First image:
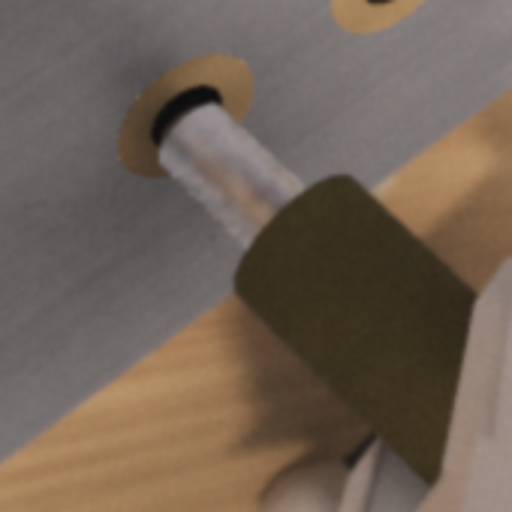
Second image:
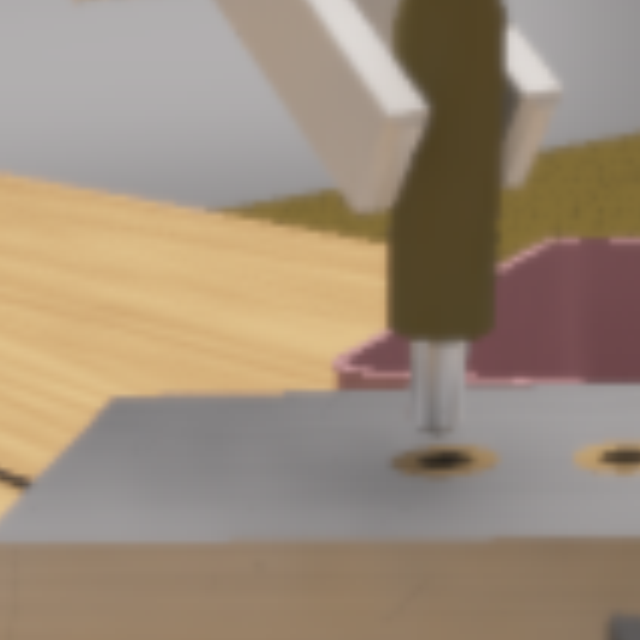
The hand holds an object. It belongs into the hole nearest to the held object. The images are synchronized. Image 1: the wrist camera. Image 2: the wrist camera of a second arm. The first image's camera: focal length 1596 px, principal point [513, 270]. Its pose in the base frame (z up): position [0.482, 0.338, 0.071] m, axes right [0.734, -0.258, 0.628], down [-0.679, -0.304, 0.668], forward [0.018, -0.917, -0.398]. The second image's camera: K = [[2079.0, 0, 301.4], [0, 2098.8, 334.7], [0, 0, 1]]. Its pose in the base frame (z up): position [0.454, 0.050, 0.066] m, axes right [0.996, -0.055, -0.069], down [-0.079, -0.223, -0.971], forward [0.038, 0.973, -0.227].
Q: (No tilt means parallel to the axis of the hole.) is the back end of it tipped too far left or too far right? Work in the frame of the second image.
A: right
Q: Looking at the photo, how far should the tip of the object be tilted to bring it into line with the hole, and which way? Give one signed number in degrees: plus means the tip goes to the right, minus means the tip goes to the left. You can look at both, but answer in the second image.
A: 5°
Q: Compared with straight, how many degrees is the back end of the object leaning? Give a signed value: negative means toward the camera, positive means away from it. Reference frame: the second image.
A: -8°
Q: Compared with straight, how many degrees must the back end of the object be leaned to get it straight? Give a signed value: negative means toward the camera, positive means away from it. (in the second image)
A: +8°
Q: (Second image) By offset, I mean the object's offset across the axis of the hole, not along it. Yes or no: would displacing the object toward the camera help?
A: Yes
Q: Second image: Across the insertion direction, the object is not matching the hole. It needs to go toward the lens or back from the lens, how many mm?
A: Toward the lens, 3 mm.
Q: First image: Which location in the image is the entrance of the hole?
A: [186, 117]
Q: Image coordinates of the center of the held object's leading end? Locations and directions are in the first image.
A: [183, 129]
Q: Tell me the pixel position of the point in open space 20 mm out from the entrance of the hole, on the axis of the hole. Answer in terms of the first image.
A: [359, 316]
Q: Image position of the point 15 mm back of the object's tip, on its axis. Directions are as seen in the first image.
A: [339, 278]
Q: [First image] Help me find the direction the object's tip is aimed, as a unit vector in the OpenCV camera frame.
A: [-0.71, -0.66, 0.25]
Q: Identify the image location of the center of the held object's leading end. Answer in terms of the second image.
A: [435, 426]
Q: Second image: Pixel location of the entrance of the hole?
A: [445, 460]
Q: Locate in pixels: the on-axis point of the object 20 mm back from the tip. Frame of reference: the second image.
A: [443, 235]
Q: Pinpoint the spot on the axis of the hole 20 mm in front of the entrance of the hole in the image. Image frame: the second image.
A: [434, 260]
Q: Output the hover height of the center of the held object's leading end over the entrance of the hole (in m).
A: 0.003
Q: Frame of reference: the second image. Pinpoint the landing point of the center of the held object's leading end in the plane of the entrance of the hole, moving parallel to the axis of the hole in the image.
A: [437, 452]
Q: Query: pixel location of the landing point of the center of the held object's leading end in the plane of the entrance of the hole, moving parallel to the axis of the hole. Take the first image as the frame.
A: [161, 103]
